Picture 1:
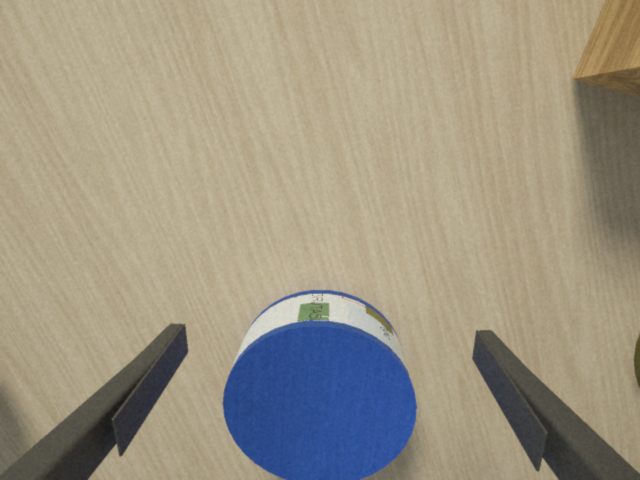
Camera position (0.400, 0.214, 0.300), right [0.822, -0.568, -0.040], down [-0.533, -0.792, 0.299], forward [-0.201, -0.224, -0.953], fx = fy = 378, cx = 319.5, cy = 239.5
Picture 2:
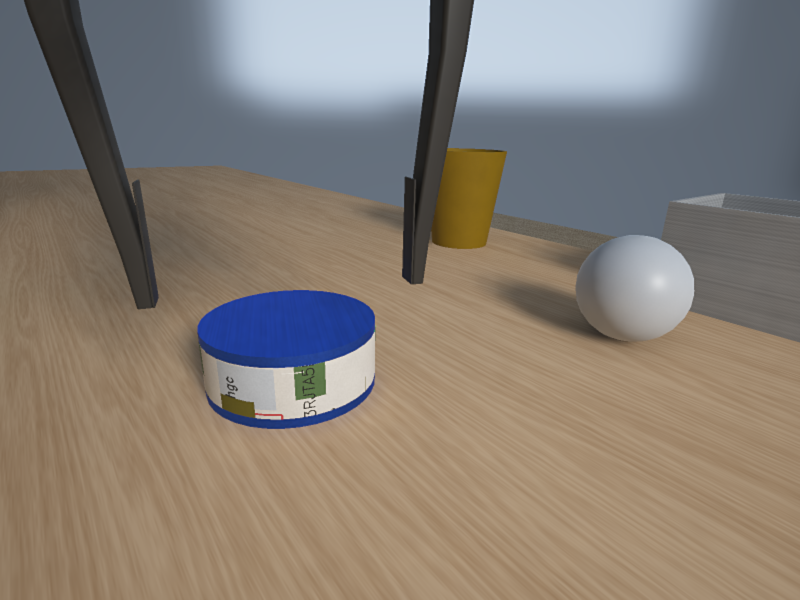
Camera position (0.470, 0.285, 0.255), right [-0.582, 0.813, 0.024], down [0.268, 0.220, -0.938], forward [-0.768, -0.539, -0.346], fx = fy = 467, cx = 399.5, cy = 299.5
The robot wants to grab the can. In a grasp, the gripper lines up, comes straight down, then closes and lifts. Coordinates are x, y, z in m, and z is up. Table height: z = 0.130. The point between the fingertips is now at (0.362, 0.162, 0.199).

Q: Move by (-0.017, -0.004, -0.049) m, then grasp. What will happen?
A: A finger catches its edge, and pushes it aside.

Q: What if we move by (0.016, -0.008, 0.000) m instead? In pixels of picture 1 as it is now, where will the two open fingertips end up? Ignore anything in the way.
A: (243, 331) and (535, 338)

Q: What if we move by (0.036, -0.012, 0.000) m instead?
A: (302, 308) and (604, 314)

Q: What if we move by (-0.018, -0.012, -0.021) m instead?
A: (193, 352) and (426, 358)
